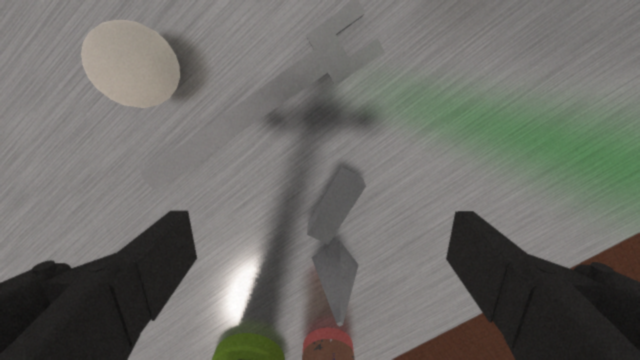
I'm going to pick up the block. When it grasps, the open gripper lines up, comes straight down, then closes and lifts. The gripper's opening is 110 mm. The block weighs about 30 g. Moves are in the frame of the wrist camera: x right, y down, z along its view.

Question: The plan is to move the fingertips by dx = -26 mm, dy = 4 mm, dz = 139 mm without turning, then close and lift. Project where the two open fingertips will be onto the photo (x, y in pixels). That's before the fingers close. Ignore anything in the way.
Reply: (234, 209) and (351, 209)

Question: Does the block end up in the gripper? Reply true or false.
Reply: false

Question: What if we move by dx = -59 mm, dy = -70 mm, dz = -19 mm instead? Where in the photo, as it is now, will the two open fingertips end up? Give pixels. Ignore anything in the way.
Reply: (2, 51) and (309, 51)

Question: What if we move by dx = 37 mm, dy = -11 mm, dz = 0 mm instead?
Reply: (280, 210) and (537, 210)
